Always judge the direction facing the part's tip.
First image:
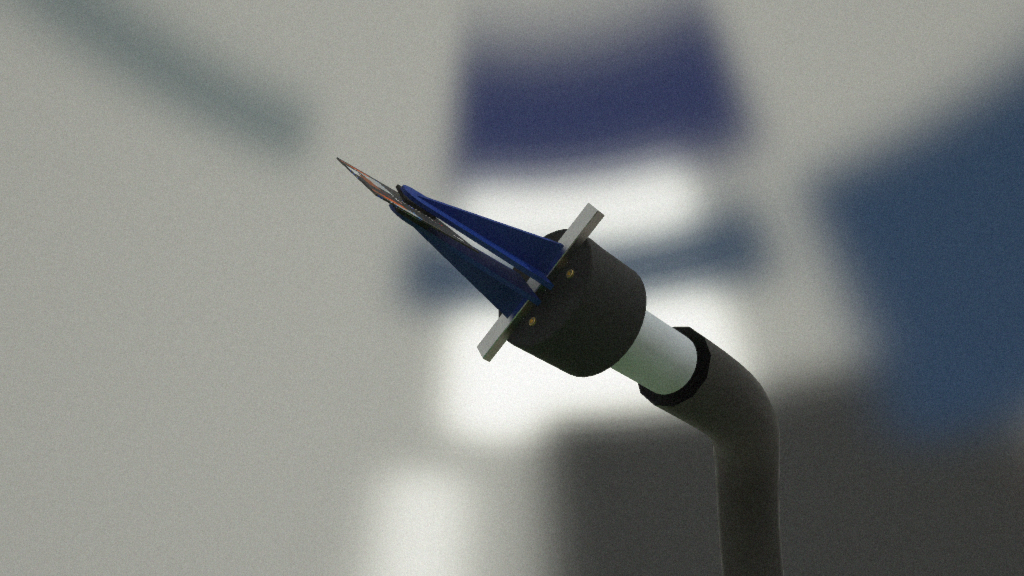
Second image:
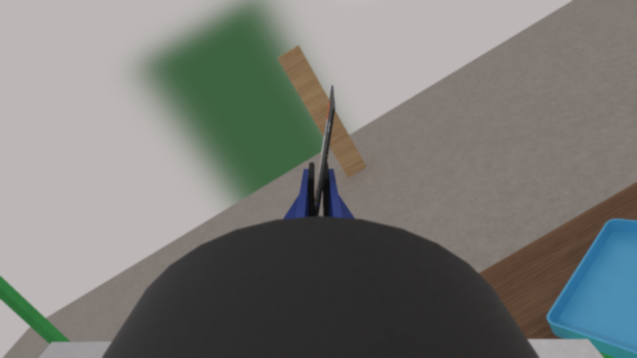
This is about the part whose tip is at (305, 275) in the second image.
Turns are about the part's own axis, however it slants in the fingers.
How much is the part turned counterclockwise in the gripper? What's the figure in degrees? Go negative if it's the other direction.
1.5
